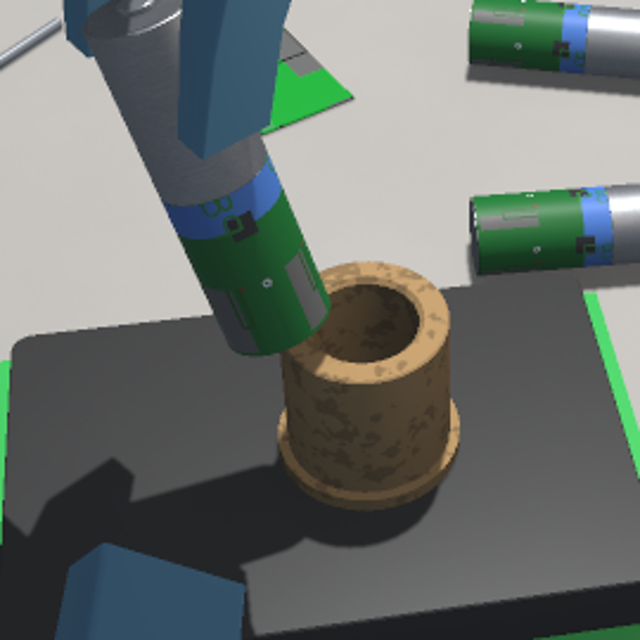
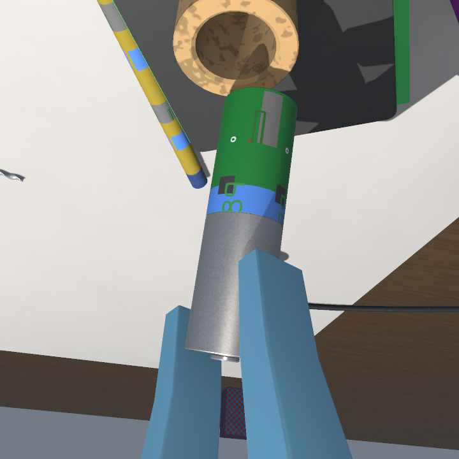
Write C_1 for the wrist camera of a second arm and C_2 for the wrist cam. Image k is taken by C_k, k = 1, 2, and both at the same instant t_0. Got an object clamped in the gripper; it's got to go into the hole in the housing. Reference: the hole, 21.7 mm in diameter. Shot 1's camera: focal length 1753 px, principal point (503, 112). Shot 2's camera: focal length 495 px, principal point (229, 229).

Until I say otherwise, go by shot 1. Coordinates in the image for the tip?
(279, 321)

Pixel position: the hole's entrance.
(364, 319)

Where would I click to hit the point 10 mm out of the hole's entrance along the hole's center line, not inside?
(362, 282)

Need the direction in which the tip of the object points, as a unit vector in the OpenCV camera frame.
[0.28, 0.83, 0.48]

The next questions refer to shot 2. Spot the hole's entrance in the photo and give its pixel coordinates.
(235, 50)

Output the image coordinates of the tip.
(261, 105)

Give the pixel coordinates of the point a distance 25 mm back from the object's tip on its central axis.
(249, 187)

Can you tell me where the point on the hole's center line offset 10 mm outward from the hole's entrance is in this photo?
(234, 76)

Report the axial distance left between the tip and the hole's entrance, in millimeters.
4.8

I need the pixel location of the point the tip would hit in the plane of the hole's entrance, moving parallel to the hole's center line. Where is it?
(261, 93)

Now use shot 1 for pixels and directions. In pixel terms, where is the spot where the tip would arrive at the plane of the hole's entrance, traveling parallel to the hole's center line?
(280, 339)

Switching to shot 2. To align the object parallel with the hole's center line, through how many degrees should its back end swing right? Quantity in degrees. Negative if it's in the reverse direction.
6

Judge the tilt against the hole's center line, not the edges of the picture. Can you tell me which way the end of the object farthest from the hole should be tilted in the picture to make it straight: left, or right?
Right

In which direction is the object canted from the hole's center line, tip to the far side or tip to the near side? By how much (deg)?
18° to the near side

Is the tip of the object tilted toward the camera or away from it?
toward

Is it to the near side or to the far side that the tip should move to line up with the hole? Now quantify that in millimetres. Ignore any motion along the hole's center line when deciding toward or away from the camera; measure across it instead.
14.9 mm to the near side

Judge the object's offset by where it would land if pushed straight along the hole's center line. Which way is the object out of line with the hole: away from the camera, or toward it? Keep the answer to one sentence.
It is out of line away from the camera.
